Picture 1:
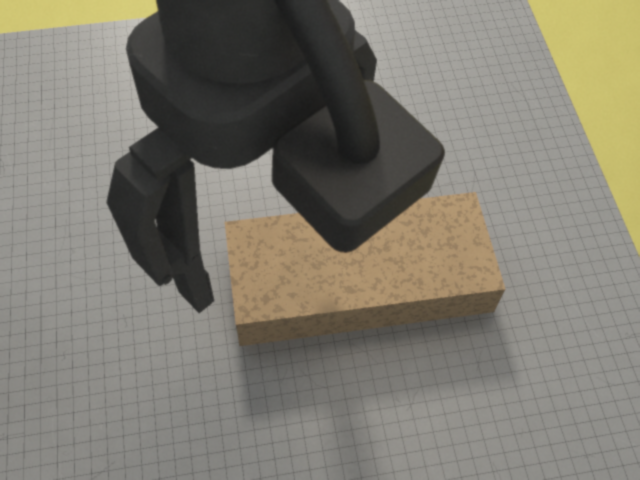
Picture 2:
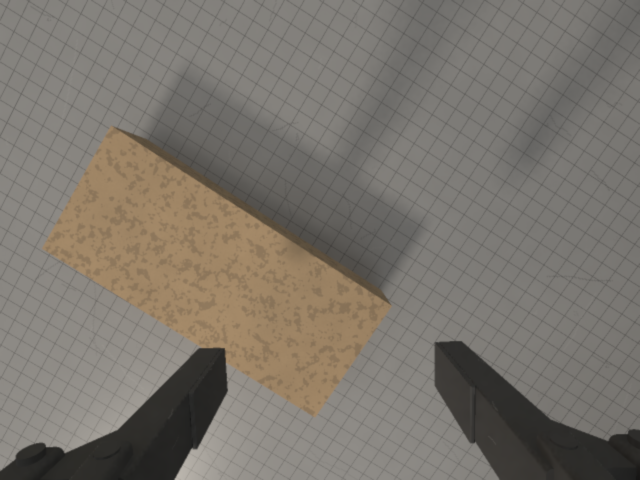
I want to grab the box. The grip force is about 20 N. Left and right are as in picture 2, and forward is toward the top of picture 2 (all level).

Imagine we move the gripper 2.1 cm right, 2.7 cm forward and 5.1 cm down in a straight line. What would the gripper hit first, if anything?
The box
